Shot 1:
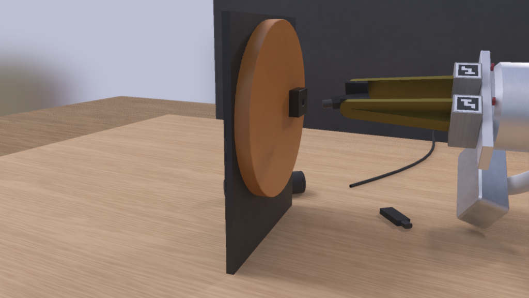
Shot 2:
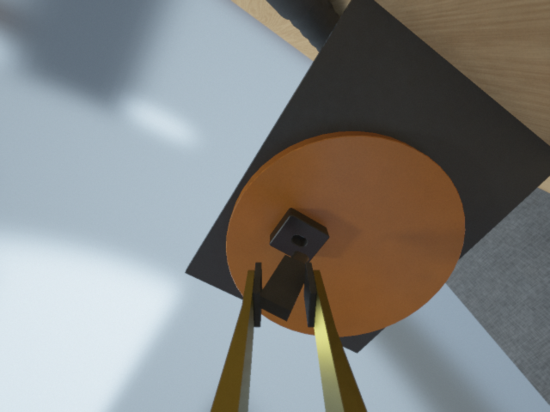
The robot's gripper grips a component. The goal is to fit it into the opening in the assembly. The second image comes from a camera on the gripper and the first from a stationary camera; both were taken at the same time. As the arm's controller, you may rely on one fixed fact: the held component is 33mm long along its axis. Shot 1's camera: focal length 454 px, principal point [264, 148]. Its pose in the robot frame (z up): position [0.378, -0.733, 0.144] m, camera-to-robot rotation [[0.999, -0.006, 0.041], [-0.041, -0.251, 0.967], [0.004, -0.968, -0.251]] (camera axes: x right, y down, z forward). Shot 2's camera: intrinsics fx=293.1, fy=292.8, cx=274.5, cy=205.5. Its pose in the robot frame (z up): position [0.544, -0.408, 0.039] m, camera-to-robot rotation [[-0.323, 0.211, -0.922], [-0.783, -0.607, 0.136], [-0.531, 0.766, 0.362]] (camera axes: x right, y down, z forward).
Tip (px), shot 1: [322, 104]
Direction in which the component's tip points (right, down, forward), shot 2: [0.35, -0.35, 0.87]
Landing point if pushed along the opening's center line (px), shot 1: [303, 103]
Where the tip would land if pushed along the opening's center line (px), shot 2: [298, 238]
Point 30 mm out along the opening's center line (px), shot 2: [305, 284]
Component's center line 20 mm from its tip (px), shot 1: [350, 100]
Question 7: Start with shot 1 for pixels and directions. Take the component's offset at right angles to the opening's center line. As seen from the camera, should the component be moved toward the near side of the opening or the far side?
near
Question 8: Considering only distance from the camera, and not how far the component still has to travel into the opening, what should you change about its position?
Move it closer to the camera
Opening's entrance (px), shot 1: [303, 102]
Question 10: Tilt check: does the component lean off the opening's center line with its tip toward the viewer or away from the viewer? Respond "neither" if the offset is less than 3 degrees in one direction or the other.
Toward
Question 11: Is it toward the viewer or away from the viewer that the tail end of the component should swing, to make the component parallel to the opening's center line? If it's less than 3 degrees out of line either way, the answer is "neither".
Toward
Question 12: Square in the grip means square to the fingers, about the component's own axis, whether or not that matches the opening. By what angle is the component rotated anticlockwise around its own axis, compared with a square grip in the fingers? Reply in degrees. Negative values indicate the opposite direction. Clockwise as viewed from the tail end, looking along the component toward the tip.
-16
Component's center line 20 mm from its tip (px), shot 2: [285, 284]
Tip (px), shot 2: [300, 256]
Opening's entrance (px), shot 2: [299, 241]
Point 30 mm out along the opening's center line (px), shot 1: [344, 104]
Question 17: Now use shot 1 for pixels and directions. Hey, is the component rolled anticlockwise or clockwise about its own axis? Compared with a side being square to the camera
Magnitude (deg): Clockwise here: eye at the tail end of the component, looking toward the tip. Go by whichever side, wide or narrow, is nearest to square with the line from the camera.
Unclear from this view: probably between 7 degrees clockwise and 41 degrees anticlockwise. I'd look again from closer, or from another side.
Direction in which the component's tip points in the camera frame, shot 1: [-0.99, 0.12, 0.05]
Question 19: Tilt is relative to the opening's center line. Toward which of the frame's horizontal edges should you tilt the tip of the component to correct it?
Toward the top edge
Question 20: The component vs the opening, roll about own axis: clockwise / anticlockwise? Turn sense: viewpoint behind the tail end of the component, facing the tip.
Anticlockwise
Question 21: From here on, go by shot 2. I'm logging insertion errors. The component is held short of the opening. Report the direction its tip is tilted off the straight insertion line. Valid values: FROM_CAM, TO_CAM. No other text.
FROM_CAM
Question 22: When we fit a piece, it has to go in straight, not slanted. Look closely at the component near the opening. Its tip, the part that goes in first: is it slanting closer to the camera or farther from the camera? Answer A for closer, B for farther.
B
